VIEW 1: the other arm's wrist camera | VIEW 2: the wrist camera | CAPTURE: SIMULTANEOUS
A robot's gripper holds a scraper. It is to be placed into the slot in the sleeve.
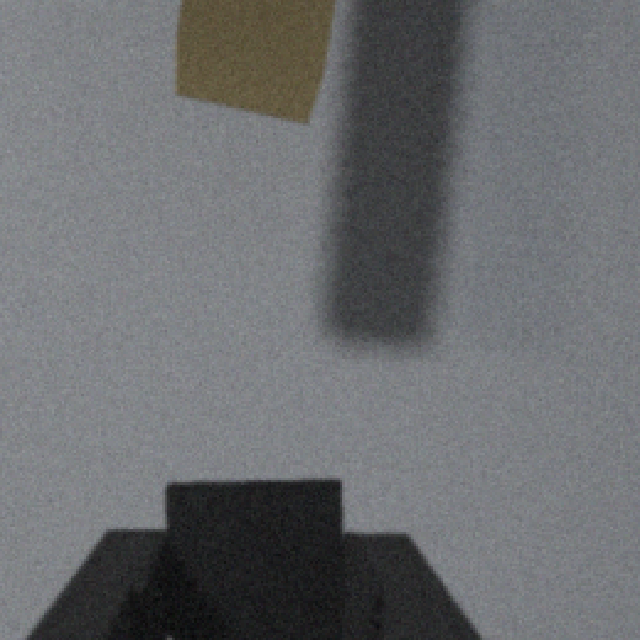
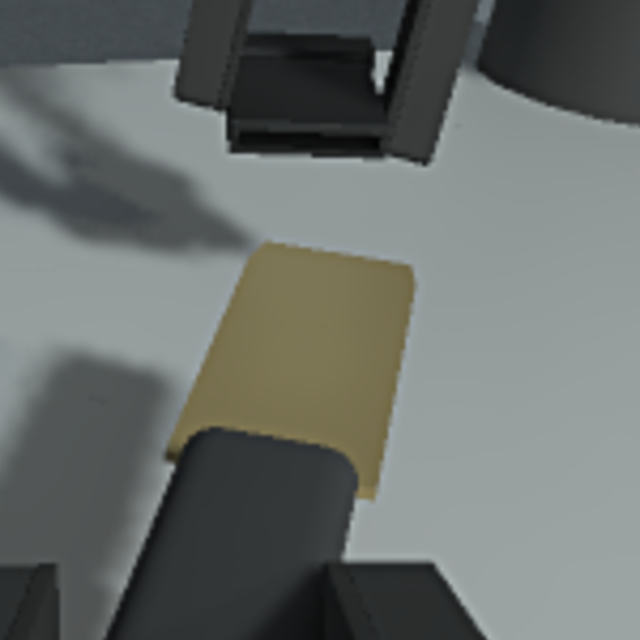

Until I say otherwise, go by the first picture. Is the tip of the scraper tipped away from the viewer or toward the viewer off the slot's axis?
toward
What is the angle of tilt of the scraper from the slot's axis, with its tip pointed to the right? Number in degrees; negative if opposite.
-11
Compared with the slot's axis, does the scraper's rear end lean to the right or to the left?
right
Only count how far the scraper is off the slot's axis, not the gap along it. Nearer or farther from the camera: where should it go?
farther
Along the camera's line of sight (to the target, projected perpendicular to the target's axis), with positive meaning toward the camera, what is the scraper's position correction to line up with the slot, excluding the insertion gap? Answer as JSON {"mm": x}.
{"mm": -3}
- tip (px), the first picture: [242, 108]
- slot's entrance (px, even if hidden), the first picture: [252, 482]
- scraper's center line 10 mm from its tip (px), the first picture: [252, 46]
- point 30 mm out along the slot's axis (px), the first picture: [245, 296]
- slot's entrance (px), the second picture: [309, 140]
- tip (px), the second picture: [337, 255]
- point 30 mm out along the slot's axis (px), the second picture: [321, 201]
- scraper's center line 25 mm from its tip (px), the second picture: [315, 326]
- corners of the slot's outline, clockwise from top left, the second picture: [238, 129], [381, 135], [379, 151], [237, 146]
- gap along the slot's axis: 59 mm
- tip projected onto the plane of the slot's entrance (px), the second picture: [309, 125]
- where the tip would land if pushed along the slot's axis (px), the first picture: [256, 480]
